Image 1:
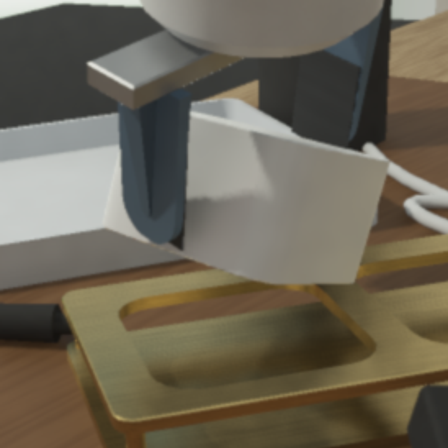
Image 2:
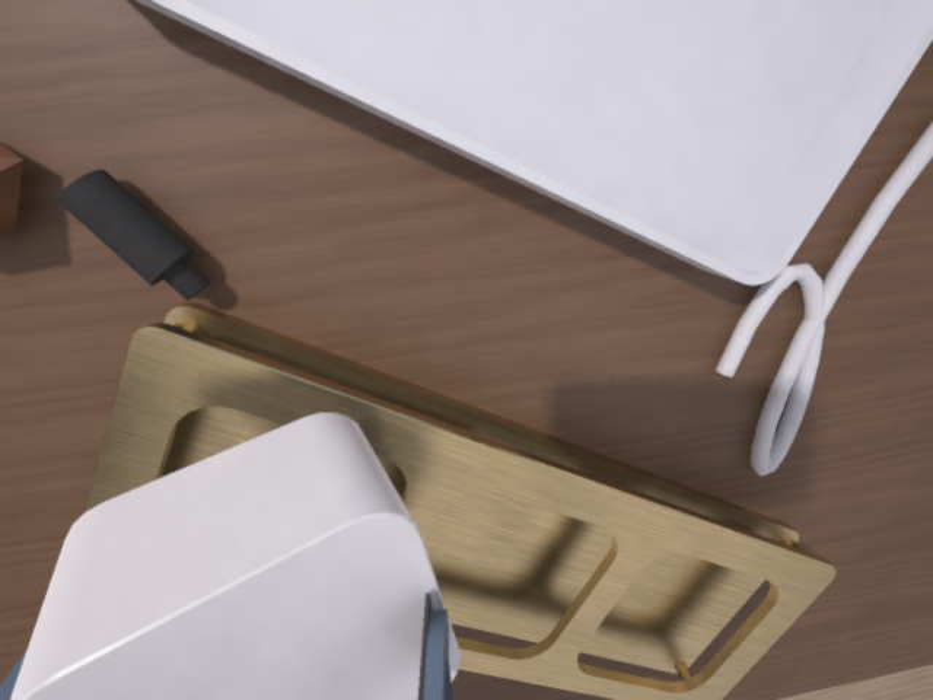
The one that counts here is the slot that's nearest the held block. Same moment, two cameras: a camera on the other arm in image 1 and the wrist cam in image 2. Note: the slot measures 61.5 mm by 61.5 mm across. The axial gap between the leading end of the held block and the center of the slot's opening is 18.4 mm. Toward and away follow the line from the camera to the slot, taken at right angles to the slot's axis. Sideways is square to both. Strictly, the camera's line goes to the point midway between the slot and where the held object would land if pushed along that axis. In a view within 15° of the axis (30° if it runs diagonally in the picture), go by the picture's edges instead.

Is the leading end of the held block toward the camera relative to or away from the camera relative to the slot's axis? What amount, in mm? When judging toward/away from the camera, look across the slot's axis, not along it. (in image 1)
away, 10 mm
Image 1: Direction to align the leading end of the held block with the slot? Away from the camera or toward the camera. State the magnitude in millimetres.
toward, 10 mm
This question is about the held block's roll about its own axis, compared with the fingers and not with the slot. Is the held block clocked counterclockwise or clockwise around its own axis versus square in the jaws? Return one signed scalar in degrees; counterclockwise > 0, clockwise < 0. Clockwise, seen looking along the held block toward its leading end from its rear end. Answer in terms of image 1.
10
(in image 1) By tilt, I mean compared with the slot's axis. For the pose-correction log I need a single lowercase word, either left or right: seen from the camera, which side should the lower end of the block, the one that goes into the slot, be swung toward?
right
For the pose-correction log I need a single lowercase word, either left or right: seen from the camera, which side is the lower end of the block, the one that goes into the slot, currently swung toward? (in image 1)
left
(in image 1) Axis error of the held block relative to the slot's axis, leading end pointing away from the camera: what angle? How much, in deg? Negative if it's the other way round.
-13
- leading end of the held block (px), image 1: [229, 253]
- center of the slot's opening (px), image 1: [240, 327]
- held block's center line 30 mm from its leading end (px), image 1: [257, 147]
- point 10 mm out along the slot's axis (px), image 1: [239, 294]
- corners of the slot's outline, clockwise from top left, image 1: [110, 302], [304, 272], [392, 357], [161, 395]
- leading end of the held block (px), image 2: [267, 549]
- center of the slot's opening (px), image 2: [272, 524]
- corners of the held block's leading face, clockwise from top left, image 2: [38, 528], [349, 397], [410, 562], [190, 691]
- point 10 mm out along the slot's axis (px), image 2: [262, 552]
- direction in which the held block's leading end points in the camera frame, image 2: [-0.47, -0.36, 0.81]
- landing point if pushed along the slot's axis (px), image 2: [285, 496]
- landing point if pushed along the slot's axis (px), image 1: [230, 313]
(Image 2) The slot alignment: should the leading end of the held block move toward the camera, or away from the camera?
away
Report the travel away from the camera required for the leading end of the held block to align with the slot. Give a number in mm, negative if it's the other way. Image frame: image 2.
10
